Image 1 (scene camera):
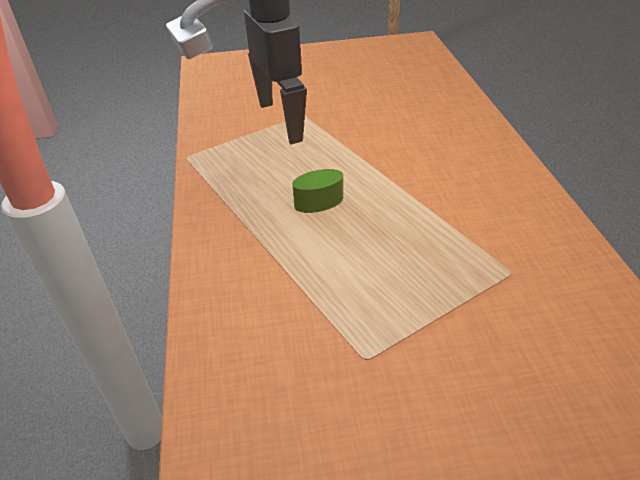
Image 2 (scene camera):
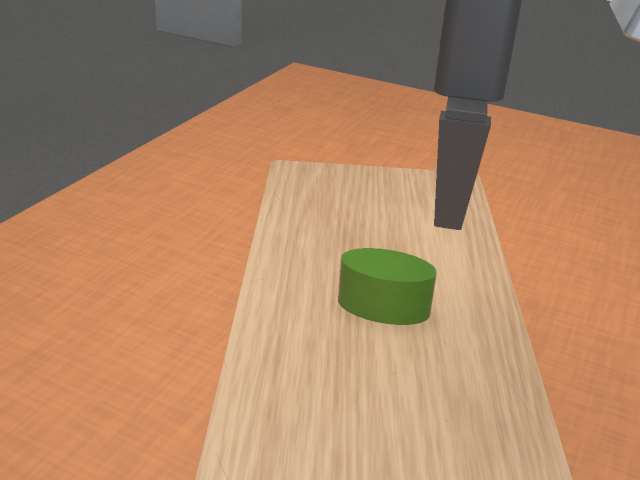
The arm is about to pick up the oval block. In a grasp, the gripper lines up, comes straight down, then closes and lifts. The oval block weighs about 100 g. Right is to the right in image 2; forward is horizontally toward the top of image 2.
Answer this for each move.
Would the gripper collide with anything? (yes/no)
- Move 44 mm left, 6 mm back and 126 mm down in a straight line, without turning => yes
